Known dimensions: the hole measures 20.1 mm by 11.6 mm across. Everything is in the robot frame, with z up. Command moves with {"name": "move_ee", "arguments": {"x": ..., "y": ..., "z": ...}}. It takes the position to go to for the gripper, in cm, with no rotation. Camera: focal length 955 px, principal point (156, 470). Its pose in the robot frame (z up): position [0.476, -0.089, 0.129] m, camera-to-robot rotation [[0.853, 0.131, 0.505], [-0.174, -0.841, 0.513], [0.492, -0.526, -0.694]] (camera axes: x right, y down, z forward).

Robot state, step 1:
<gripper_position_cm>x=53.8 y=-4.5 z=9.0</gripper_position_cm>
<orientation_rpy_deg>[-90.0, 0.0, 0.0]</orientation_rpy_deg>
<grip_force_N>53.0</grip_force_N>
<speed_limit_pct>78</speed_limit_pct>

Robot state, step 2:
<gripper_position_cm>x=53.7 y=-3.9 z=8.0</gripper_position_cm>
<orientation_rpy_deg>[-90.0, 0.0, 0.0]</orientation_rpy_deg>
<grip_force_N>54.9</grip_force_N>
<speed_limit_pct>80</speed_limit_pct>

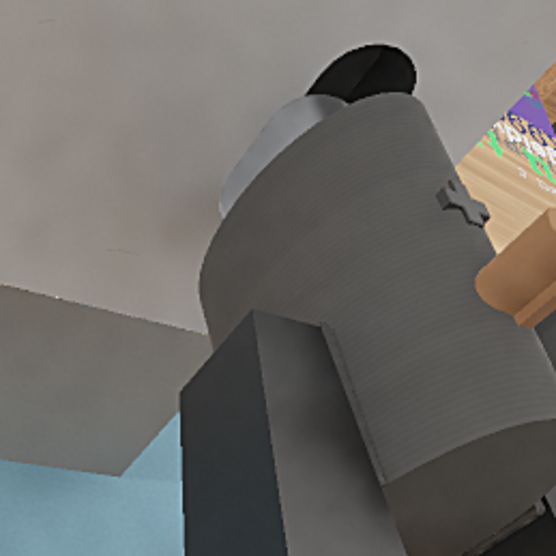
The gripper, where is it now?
x=53.7 y=-3.9 z=8.0
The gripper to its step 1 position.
{"name": "move_ee", "arguments": {"x": 53.8, "y": -4.5, "z": 9.0}}
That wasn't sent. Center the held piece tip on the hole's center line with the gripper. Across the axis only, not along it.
{"name": "move_ee", "arguments": {"x": 54.0, "y": -3.9, "z": 8.6}}
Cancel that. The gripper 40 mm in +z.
{"name": "move_ee", "arguments": {"x": 53.7, "y": -3.9, "z": 12.0}}
